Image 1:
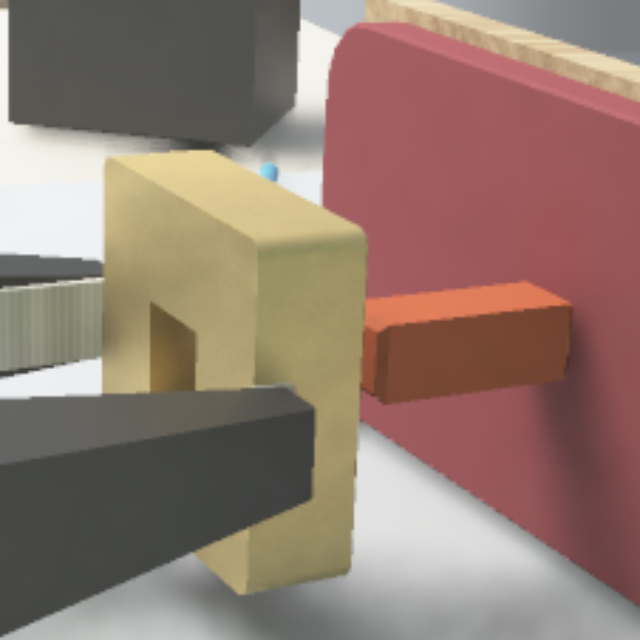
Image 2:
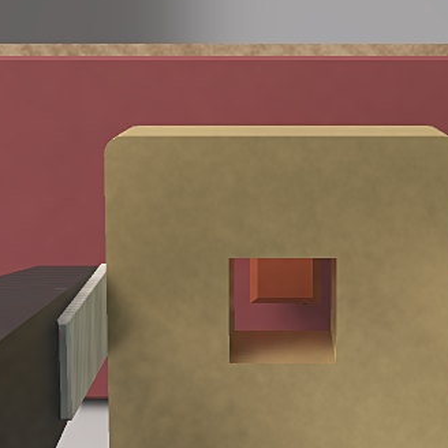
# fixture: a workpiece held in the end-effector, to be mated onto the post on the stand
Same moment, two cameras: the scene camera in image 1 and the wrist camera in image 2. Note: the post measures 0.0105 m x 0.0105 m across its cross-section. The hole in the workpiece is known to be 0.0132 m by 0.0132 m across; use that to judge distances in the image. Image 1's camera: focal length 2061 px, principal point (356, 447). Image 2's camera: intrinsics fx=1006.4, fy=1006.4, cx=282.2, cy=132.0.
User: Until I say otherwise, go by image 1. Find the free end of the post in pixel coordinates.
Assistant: (359, 353)
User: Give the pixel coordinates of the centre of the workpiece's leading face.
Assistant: (275, 355)
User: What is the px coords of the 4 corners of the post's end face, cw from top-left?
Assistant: (345, 313), (377, 332), (373, 394), (341, 374)
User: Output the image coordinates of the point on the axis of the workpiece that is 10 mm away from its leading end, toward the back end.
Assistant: (202, 364)
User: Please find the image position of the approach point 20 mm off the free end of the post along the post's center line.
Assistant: (216, 371)
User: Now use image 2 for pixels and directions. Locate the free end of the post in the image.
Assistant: (285, 270)
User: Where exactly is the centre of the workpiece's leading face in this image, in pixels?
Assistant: (282, 283)
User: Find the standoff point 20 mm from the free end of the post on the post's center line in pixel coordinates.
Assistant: (285, 306)
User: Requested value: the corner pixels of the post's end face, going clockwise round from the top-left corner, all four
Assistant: (257, 243), (312, 243), (312, 298), (257, 297)
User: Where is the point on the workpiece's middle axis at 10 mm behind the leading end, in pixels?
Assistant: (282, 302)
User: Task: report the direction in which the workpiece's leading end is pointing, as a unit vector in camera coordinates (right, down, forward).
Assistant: [0.00, -0.10, 1.00]
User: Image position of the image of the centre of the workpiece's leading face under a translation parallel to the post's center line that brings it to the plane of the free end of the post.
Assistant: (282, 263)
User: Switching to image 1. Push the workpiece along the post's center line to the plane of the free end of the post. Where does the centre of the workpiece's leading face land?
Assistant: (358, 345)
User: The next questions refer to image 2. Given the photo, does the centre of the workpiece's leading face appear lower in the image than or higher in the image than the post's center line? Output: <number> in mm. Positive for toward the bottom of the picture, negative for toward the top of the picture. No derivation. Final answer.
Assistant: -1
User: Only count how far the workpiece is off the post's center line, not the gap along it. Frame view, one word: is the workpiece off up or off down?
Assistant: up
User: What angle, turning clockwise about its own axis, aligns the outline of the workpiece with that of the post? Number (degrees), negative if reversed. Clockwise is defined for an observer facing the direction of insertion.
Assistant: 0
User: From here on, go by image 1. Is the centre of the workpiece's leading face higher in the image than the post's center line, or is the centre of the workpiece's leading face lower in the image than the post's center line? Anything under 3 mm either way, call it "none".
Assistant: none
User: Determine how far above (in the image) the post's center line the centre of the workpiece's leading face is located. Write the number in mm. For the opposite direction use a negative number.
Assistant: 1
